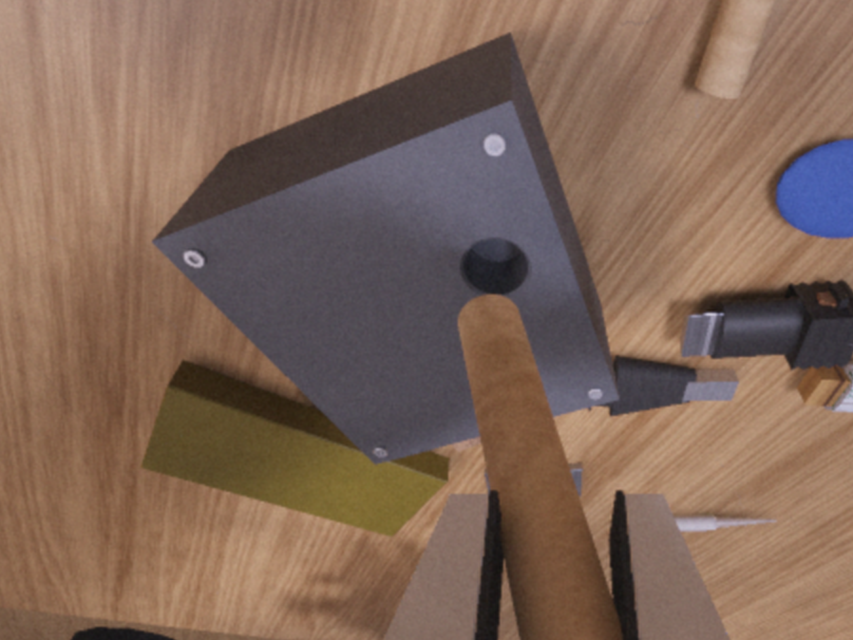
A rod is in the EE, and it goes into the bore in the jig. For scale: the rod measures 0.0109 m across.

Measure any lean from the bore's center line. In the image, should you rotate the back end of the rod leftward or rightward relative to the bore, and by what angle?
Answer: Leftward, 10°
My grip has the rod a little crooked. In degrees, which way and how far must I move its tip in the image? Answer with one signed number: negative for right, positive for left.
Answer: -10°
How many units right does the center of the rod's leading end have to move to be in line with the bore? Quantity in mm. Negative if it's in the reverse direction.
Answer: 1
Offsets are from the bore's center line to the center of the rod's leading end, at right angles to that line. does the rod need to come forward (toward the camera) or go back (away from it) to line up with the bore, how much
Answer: back, 6 mm
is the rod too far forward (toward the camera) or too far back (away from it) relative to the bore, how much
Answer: too far forward, 6 mm
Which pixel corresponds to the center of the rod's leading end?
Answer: [489, 320]
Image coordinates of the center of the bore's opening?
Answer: [496, 270]
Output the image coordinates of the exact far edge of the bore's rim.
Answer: [495, 296]
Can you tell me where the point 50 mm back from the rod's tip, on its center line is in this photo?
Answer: [558, 587]
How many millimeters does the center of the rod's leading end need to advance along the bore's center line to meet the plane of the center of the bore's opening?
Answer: 25 mm
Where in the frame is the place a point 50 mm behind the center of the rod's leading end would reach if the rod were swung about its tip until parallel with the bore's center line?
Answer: [478, 598]
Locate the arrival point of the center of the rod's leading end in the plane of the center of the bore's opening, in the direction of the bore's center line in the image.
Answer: [492, 244]
